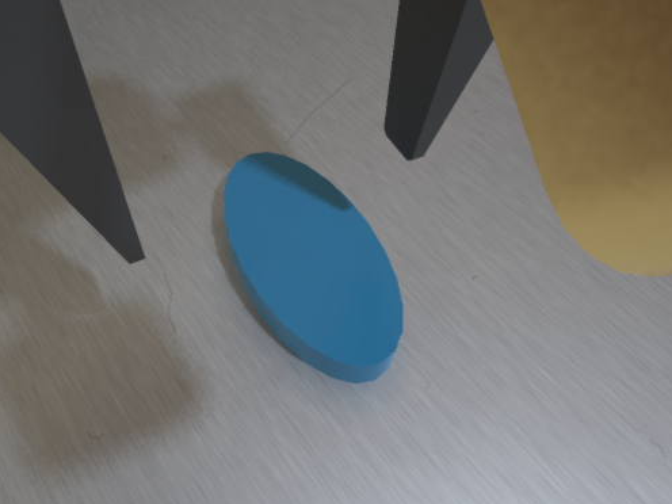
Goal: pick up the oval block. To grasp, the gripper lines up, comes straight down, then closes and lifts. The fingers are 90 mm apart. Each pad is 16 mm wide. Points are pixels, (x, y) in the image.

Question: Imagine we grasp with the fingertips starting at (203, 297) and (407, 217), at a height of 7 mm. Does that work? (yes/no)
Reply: yes
